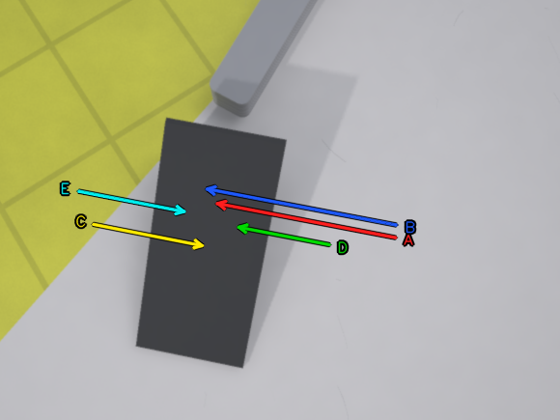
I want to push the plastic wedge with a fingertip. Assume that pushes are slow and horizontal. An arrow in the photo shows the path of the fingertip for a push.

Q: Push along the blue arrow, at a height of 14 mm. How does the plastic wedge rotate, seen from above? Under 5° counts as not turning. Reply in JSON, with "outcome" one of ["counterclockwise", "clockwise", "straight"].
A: {"outcome": "counterclockwise"}
